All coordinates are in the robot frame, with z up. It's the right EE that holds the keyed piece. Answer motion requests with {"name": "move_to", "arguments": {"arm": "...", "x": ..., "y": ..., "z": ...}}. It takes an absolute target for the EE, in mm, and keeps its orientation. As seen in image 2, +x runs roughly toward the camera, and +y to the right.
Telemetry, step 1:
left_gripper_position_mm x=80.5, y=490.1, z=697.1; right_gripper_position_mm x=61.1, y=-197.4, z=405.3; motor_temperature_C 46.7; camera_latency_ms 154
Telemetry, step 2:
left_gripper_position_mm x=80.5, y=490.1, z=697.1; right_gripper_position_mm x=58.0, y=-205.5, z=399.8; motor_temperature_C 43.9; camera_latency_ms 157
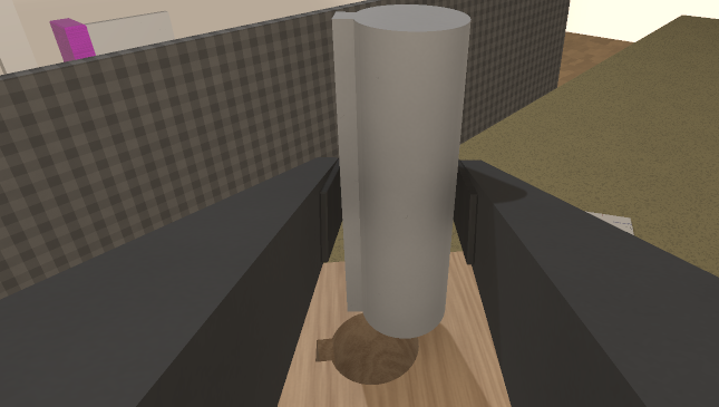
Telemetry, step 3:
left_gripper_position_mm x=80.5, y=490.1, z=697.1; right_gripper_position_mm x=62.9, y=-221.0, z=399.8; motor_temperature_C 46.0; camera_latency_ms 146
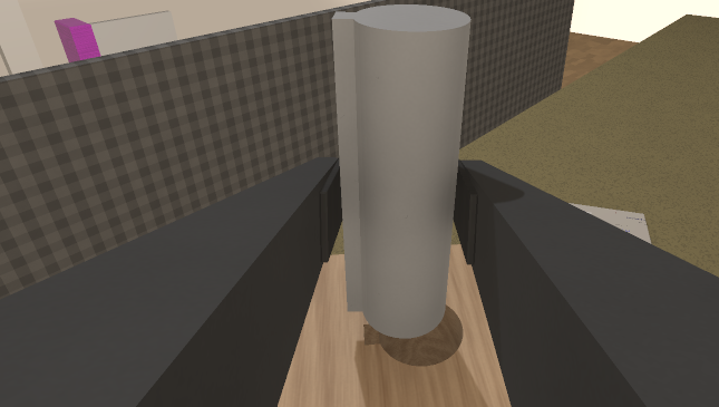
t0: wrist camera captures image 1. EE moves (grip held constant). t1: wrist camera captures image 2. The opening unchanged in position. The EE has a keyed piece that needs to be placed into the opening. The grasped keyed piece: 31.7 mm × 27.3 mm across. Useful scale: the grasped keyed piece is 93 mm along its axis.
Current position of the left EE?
x=80.5, y=490.1, z=697.1

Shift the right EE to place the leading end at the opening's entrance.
{"name": "move_to", "arguments": {"arm": "right", "x": 64.8, "y": -215.8, "z": 389.8}}
